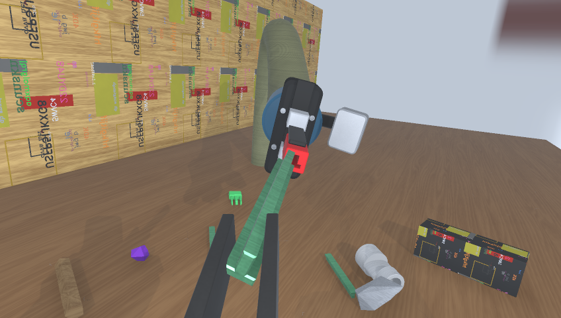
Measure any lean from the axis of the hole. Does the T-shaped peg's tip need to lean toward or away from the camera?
It needs to lean away from the camera.
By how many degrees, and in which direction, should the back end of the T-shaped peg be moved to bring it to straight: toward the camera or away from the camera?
2°, toward the camera
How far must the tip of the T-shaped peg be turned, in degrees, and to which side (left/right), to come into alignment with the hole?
8 degrees, left
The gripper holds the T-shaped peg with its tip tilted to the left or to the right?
The tip is tilted to the right.
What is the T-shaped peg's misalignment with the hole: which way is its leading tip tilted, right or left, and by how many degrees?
Right, 8 degrees
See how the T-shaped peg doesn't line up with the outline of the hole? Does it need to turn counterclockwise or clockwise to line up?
counterclockwise
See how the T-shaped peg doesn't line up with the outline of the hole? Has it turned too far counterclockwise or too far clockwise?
clockwise
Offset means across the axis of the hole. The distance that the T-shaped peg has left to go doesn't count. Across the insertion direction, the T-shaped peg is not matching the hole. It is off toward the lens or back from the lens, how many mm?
Toward the lens, 20.2 mm.
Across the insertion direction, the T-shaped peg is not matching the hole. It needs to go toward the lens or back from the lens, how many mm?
Back from the lens, 20.2 mm.
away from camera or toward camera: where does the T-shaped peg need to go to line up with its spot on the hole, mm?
away from camera, 20.2 mm
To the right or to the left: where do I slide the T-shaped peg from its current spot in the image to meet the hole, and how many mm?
To the right, 3.8 mm
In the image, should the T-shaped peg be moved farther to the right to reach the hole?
Yes
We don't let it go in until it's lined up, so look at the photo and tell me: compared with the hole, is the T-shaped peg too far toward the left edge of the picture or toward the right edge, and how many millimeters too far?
Toward the left edge, 3.8 mm
